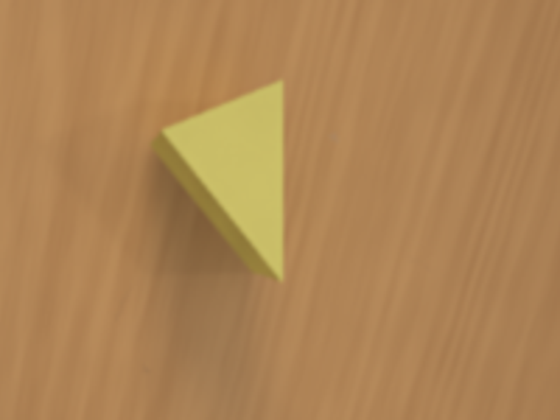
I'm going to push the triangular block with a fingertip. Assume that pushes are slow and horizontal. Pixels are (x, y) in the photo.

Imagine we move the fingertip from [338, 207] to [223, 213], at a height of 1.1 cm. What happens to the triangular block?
It slides, and turns clockwise by about 30° (seen from above).
